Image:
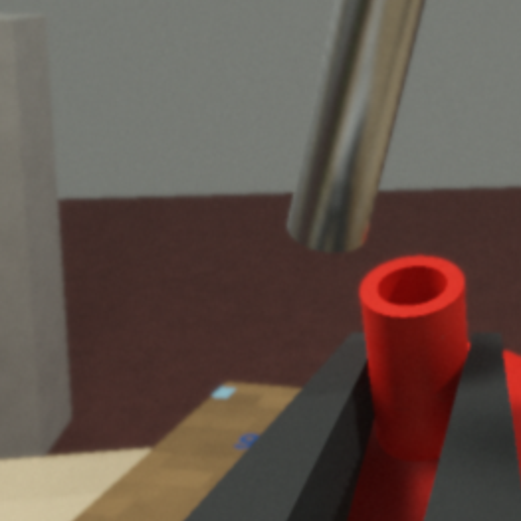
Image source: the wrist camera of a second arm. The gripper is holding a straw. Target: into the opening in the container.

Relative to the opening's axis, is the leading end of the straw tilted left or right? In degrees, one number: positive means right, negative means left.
-17

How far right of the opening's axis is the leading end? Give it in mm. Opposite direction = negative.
-11.9

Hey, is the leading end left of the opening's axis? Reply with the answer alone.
Yes

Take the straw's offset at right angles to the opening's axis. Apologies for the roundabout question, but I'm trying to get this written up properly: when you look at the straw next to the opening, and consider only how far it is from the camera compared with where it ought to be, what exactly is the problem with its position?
It's too close to the camera

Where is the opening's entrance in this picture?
(412, 285)

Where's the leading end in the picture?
(327, 229)

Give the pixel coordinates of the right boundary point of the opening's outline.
(447, 279)

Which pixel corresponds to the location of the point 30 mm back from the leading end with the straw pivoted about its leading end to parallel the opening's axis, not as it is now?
(301, 28)
